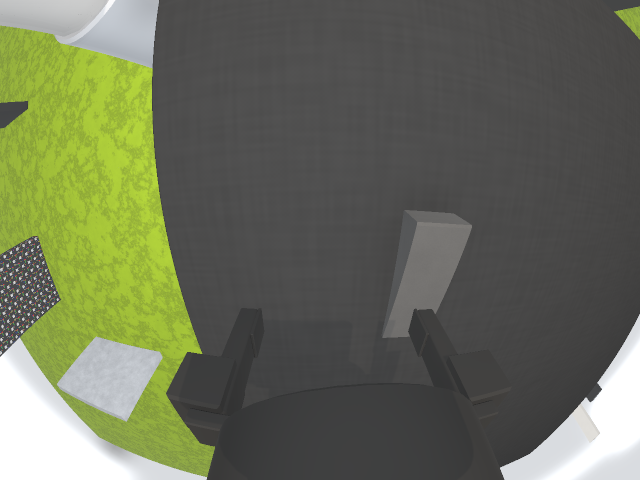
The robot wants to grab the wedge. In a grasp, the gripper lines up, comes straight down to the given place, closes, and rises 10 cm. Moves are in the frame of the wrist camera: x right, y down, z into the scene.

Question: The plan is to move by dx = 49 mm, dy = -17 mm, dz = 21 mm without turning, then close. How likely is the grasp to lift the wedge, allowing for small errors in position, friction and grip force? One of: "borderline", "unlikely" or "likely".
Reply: unlikely

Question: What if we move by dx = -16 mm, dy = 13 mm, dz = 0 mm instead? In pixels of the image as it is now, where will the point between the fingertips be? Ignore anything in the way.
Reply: [304, 347]
